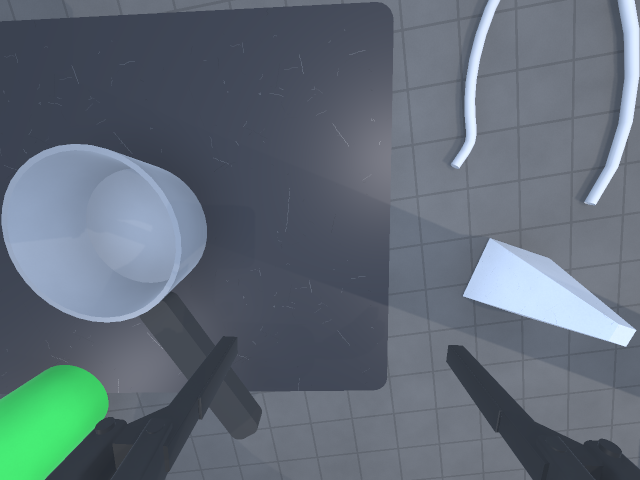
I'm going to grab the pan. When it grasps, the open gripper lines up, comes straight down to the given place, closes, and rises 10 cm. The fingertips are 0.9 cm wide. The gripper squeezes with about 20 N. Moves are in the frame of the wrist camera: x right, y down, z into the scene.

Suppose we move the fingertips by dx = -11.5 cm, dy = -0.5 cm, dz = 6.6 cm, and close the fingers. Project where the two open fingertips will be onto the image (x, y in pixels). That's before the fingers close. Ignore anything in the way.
(111, 302) and (248, 307)

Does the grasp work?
No
